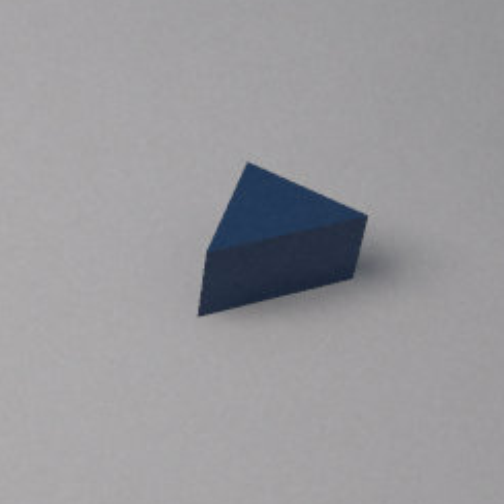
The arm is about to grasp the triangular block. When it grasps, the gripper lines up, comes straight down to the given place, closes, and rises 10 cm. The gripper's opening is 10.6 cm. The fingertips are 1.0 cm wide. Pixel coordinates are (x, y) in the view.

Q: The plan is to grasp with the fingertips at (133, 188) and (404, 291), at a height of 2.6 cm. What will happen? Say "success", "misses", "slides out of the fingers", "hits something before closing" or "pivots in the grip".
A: success
